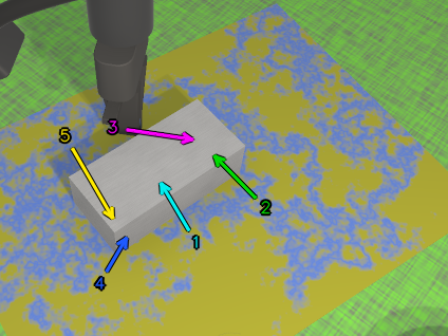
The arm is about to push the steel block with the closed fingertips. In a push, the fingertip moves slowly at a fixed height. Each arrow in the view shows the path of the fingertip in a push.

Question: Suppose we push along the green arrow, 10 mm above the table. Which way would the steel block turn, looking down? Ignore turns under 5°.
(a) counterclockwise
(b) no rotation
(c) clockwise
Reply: a
